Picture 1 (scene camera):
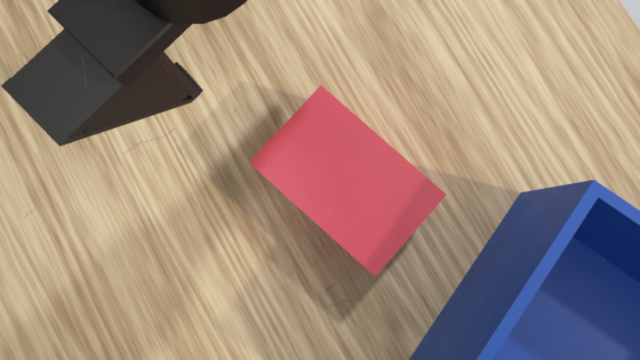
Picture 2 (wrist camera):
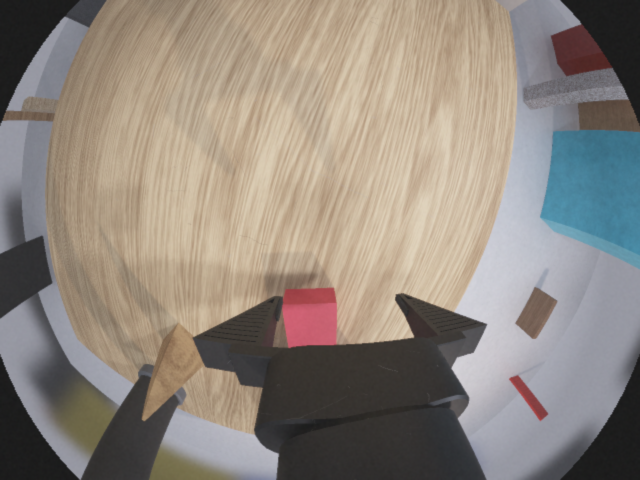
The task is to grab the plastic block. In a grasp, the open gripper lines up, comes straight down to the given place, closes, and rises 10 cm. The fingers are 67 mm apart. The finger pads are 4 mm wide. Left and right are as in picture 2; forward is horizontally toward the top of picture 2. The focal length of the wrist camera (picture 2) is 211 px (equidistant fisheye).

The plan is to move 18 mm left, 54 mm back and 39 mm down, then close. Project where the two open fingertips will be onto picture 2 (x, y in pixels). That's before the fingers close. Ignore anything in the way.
(273, 326) and (350, 326)

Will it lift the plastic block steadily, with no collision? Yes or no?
Yes

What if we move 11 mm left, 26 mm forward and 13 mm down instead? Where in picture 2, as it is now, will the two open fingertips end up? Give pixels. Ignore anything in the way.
(265, 250) and (376, 250)

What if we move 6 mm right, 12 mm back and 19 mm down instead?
(296, 299) and (390, 297)

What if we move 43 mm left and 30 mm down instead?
(231, 275) and (322, 277)
